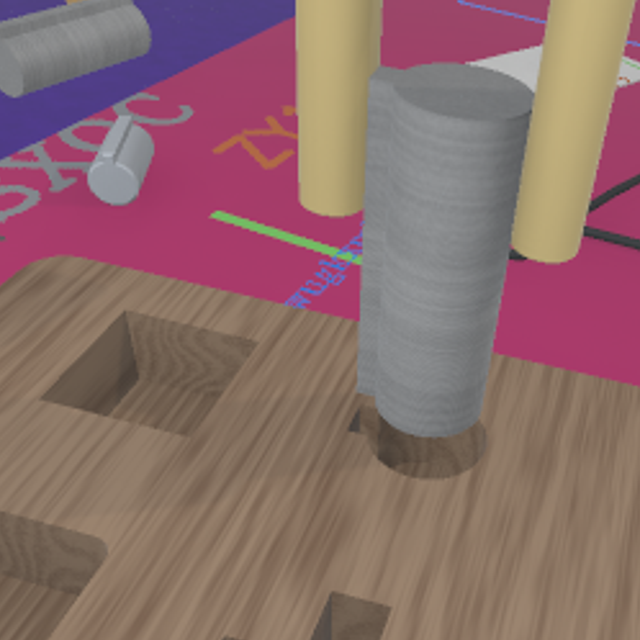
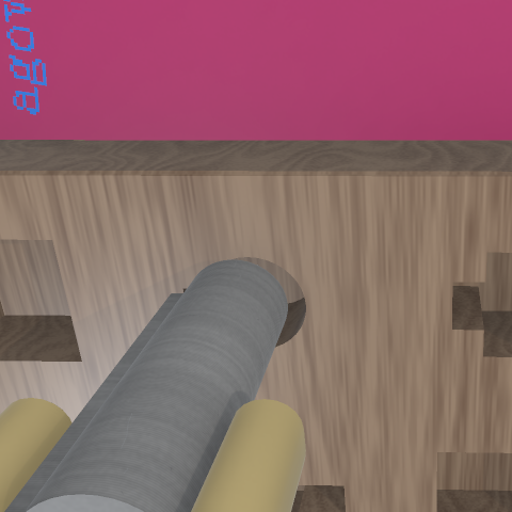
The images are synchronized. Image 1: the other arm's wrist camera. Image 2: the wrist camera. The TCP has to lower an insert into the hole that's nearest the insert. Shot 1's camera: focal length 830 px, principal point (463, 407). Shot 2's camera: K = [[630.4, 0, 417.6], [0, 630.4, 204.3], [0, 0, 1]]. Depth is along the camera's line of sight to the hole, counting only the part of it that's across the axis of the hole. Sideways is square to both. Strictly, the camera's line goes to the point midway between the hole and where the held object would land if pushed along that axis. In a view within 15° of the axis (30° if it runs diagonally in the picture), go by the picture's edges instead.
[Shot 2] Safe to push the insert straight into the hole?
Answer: Not yet. Shift the insert 0.29 cm right and 0.26 cm away from the camera. Then slide it straight in.
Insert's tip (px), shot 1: (428, 399)
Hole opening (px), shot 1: (427, 435)
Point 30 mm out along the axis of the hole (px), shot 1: (440, 311)
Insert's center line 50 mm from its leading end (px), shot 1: (457, 160)
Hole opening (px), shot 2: (253, 304)
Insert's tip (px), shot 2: (238, 304)
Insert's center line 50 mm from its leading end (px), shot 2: (137, 489)
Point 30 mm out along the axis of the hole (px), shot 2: (208, 391)
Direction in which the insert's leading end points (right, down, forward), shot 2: [0.02, -0.37, 0.93]
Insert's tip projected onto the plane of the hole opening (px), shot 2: (246, 290)
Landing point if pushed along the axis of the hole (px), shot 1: (426, 421)
